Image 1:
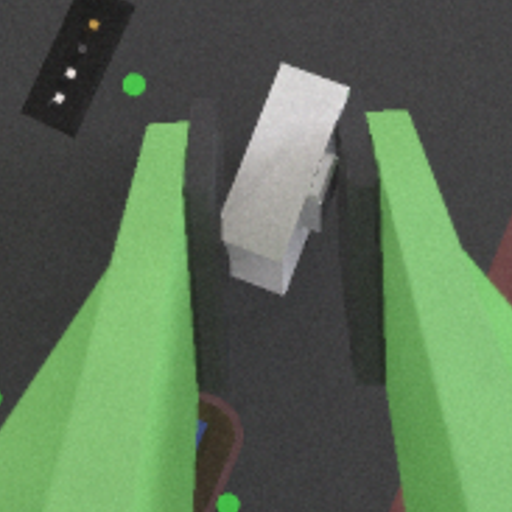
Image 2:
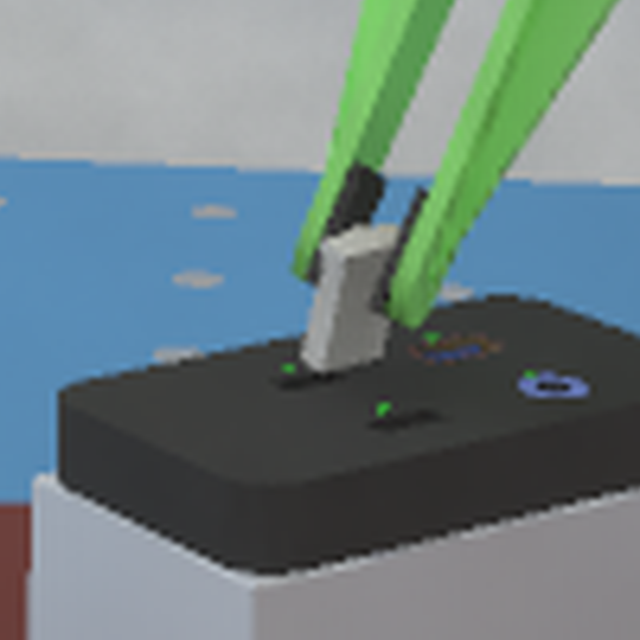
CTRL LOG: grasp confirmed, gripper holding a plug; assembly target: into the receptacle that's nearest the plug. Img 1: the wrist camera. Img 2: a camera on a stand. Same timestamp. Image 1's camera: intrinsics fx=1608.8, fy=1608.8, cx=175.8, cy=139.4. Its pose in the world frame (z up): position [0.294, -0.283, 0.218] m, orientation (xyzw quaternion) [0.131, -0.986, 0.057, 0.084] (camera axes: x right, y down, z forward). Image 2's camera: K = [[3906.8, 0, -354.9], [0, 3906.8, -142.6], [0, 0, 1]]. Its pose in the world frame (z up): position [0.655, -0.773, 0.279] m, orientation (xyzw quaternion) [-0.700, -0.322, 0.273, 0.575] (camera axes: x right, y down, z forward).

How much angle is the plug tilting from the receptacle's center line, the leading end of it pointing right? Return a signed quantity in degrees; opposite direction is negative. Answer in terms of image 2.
-9.5
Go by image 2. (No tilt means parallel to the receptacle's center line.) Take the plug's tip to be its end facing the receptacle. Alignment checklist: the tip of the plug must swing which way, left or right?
right
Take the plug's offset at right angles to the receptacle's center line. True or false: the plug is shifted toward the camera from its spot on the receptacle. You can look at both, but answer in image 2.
False
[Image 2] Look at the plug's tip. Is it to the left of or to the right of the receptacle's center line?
right
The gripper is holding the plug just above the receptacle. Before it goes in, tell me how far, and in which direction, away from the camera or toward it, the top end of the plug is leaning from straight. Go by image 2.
14.1 degrees, toward the camera
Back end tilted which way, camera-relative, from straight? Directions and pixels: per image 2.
Toward the camera.
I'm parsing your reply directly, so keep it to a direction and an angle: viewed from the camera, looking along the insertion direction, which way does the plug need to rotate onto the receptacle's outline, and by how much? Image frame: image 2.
clockwise 2.1°
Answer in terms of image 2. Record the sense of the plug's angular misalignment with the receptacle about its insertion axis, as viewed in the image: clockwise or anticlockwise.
anticlockwise
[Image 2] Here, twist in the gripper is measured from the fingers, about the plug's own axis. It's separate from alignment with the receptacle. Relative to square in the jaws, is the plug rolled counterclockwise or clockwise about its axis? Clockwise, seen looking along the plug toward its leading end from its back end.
clockwise
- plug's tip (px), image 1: [284, 218]
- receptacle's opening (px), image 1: [307, 169]
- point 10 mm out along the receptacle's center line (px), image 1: [338, 160]
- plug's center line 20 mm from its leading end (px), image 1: [281, 169]
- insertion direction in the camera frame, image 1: [-0.18, 0.09, 0.98]
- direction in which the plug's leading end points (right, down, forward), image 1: [0.07, 0.24, 0.97]
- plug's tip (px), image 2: [341, 358]
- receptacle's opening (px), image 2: [311, 380]
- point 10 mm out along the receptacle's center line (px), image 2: [312, 320]
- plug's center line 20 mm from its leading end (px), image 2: [364, 254]
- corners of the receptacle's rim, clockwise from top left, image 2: [267, 382], [332, 368], [354, 377], [289, 391]
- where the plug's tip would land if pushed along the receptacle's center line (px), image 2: [340, 375]
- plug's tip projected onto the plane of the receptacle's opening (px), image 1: [276, 220]
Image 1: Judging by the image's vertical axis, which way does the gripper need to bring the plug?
Up
